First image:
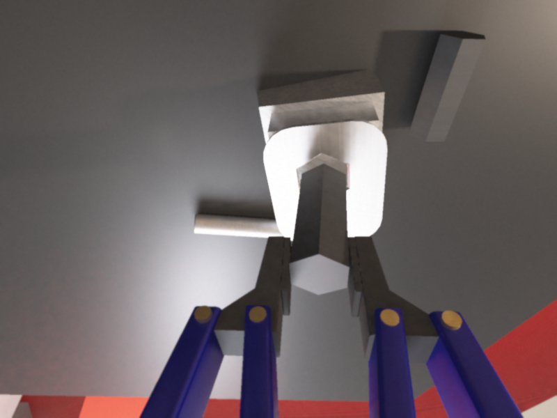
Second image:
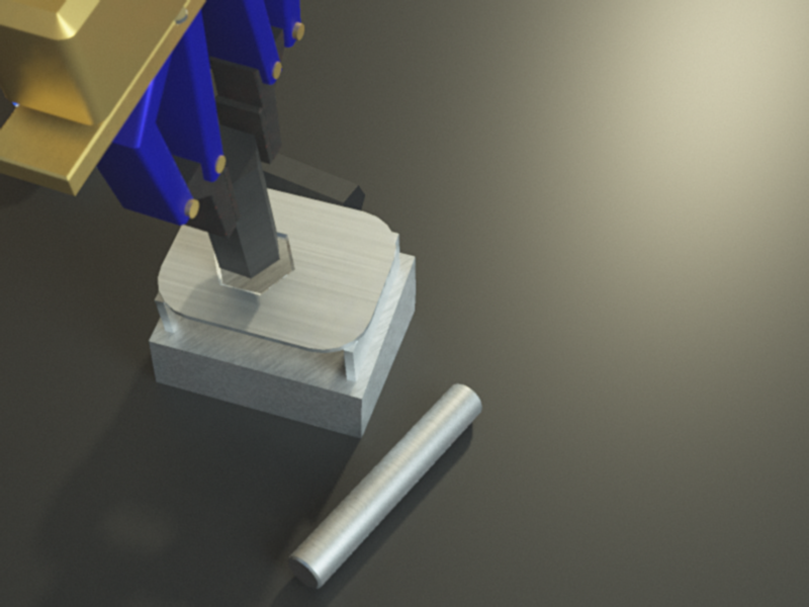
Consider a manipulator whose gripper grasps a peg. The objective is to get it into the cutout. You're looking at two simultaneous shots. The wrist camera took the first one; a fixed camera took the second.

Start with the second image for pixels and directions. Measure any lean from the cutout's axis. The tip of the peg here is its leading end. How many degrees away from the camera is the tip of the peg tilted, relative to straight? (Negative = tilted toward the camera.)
4°
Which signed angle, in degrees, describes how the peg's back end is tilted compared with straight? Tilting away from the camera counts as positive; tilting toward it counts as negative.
-4°
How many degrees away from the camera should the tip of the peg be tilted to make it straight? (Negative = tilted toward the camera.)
-4°
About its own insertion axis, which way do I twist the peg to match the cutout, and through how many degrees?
Counterclockwise, through 4 degrees.
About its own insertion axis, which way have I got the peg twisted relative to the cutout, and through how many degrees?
Clockwise, through 4 degrees.
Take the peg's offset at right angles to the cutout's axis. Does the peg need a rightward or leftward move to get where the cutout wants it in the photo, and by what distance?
Rightward, 1.1 mm
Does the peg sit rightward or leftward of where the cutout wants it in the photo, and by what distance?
Leftward, 1.1 mm
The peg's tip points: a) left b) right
b
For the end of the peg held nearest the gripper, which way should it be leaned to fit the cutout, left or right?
right
